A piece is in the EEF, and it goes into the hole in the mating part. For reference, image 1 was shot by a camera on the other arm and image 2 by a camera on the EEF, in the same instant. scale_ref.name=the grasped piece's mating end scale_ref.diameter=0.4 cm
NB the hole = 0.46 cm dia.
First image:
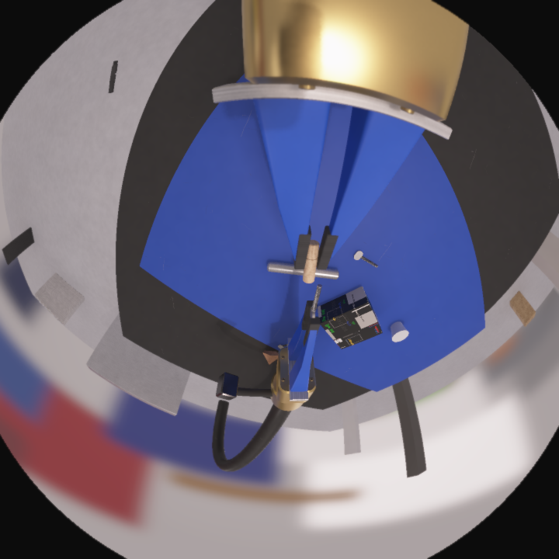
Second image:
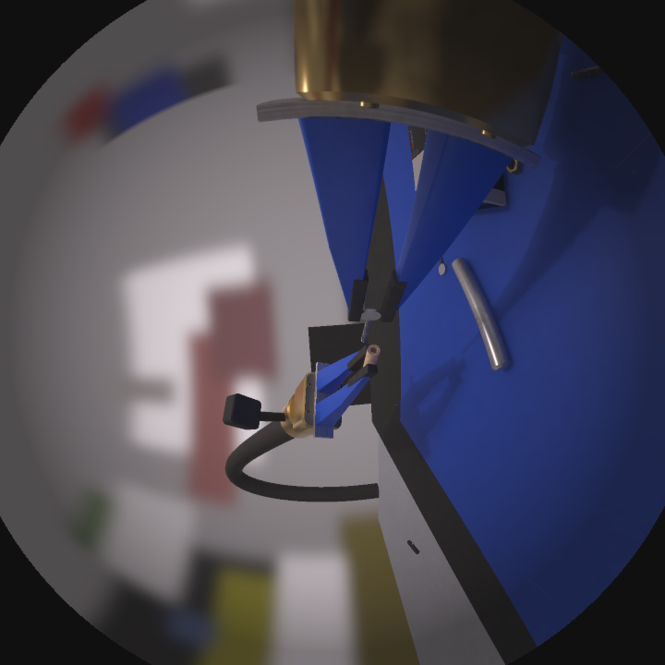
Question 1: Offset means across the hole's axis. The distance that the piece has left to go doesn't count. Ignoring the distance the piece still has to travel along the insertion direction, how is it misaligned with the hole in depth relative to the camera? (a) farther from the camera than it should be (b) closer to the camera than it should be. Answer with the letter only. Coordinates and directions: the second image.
a

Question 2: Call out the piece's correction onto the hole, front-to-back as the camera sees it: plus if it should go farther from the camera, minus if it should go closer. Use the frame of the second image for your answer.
-6 mm

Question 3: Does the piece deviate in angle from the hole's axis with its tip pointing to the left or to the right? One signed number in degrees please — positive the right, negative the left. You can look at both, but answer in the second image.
-2.1

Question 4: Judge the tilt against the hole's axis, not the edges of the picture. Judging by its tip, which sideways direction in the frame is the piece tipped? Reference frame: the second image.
Left

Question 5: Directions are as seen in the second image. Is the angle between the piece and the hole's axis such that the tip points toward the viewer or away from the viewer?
away

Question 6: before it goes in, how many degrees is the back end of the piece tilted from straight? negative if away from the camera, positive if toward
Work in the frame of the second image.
+2.0°
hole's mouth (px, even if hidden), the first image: (308, 279)
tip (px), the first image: (319, 285)
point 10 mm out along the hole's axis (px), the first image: (307, 289)
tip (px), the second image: (363, 340)
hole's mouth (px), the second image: (373, 349)
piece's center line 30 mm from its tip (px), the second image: (369, 317)
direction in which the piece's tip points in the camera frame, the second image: [-0.01, 0.52, 0.86]
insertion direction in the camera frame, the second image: [0.02, 0.55, 0.83]
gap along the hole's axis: 0 mm
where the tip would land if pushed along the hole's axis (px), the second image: (363, 340)
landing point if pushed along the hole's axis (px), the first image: (319, 285)
